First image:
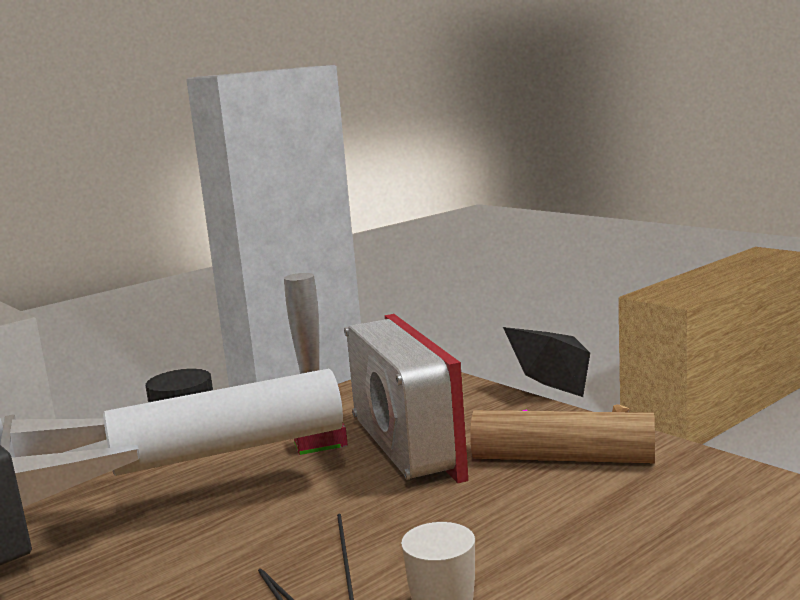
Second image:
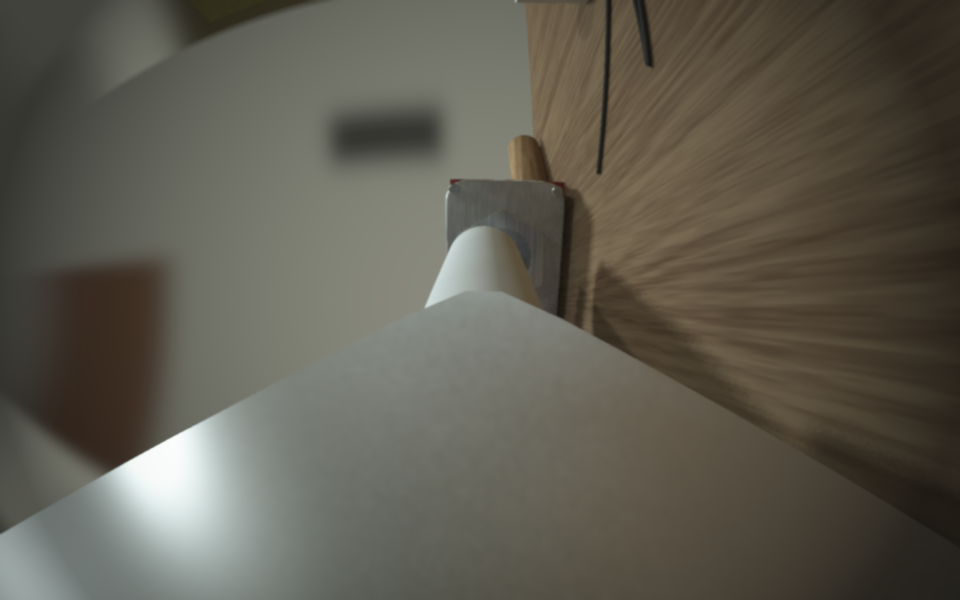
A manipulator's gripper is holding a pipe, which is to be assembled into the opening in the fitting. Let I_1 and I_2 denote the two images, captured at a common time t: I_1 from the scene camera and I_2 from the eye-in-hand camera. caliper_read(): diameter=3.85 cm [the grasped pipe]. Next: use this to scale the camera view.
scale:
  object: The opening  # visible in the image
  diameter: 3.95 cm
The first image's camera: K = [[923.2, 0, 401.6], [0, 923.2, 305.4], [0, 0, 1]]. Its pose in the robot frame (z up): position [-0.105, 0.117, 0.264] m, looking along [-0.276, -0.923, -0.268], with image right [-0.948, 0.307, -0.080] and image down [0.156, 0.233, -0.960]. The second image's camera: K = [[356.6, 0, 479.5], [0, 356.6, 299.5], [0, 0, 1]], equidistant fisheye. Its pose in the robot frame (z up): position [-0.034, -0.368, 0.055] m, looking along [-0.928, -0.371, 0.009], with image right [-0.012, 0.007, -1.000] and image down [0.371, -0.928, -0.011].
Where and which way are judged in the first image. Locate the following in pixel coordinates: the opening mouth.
(379, 401)

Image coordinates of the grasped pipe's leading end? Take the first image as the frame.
(334, 398)

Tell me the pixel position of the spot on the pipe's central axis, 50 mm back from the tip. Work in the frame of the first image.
(255, 414)

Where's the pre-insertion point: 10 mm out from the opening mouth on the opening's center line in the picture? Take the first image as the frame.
(364, 404)

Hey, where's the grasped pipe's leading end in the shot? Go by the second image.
(484, 261)

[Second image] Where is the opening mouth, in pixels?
(501, 259)

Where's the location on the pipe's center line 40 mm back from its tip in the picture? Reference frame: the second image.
(483, 285)

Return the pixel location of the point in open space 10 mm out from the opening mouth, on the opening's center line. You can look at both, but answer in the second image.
(501, 263)

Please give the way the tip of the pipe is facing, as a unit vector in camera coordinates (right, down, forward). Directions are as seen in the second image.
[0.01, -0.35, 0.94]

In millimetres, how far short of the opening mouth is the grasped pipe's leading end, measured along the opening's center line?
31.1 mm

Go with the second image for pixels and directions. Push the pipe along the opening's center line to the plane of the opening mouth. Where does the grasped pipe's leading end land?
(484, 249)

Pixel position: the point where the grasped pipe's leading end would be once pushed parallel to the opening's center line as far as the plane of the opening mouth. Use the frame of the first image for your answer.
(380, 389)

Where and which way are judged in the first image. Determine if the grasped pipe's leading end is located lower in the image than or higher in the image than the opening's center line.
higher

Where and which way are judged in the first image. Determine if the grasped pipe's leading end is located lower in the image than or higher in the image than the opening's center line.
higher

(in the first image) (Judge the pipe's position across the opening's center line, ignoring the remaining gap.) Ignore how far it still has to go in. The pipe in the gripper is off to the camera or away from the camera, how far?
To the camera, 9.9 mm.

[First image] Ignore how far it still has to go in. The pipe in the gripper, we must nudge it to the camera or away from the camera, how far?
Away from the camera, 9.9 mm.

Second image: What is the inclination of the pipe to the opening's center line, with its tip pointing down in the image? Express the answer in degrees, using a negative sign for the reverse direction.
0

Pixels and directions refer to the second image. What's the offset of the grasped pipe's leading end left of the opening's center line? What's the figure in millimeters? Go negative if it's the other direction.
10.6
